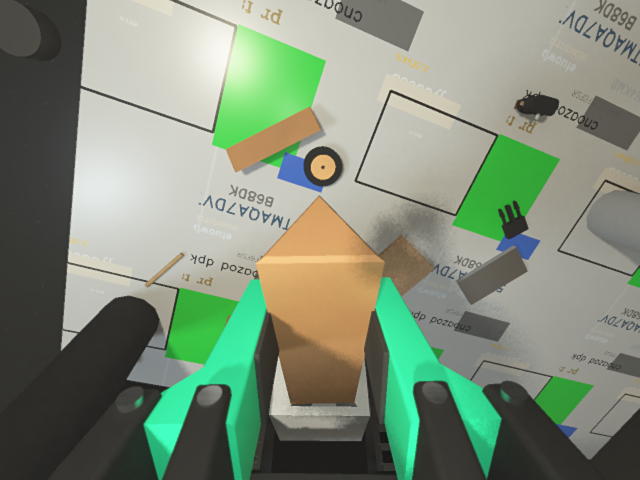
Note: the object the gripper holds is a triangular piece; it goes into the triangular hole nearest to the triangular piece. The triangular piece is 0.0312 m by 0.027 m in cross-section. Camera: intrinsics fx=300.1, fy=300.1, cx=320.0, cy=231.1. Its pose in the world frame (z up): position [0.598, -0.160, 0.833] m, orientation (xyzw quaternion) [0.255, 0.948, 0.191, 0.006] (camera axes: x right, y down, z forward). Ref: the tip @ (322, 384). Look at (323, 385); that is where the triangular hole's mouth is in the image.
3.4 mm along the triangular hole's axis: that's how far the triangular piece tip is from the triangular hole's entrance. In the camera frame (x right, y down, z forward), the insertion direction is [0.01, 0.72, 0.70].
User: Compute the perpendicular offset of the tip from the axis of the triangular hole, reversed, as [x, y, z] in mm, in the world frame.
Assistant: [-0.9, 0.2, -0.5]

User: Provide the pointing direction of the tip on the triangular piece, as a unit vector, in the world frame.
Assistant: [0.41, 0.83, -0.38]

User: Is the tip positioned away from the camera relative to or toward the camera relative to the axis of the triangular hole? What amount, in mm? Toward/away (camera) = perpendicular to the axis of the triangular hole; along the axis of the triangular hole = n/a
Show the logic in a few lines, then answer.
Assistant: Tip at (322, 384), triangular hole at (323, 385)
Gap along the axis ≈ 3.4 mm
Pushed straight in, it lands at (322, 387)
Its miss has a component of 1.3 px toward the camera
Scale that way ≈ 2.05 px/mm
Offset = 1.3 / 2.05 = 0.6 mm
Final answer: toward, 0.6 mm

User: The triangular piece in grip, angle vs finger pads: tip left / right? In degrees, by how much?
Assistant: 0 degrees

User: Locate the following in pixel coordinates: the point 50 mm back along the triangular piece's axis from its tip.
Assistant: (321, 338)

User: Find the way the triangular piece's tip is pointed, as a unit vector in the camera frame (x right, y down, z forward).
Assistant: [0.01, 0.72, 0.70]

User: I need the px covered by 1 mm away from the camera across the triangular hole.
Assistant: 2.0

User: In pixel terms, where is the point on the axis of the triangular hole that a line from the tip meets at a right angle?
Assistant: (323, 383)

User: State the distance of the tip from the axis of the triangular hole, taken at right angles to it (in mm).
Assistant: 1.1 mm
